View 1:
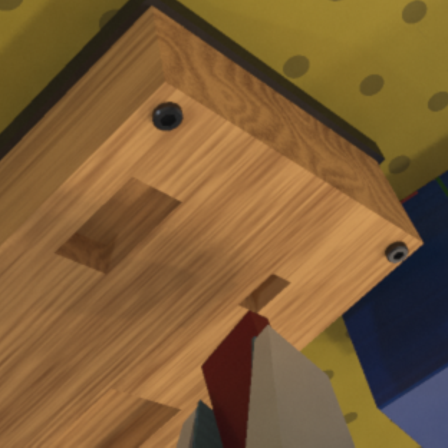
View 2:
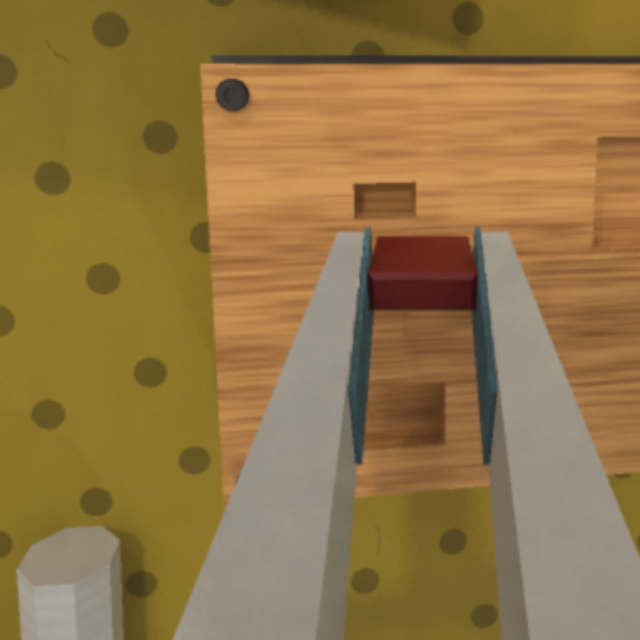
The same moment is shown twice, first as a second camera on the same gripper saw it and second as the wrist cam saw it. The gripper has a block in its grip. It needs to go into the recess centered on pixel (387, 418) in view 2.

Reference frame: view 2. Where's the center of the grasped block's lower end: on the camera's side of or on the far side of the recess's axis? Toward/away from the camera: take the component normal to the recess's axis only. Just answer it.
Camera's side
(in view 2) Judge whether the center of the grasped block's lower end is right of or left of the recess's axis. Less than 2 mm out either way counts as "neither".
Right
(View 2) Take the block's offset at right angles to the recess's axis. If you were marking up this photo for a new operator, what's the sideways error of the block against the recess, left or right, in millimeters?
Right, 16.1 mm
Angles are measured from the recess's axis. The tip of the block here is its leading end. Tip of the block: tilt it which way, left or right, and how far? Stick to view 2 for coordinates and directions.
8° to the left
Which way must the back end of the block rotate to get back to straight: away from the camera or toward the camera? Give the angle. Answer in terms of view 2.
Away from the camera, 2°
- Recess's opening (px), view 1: x=118, y=227
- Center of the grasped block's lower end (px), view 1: x=233, y=338
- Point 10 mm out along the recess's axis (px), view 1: x=120, y=270
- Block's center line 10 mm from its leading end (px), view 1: x=248, y=381
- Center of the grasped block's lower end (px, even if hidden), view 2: x=422, y=250
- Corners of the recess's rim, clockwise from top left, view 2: x=327, y=390, x=445, y=383, x=445, y=444, x=328, y=453
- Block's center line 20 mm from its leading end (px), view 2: x=422, y=284
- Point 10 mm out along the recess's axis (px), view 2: x=392, y=444
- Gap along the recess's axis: 9.2 mm
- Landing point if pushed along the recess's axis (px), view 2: x=416, y=238
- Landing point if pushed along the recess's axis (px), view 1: x=225, y=299
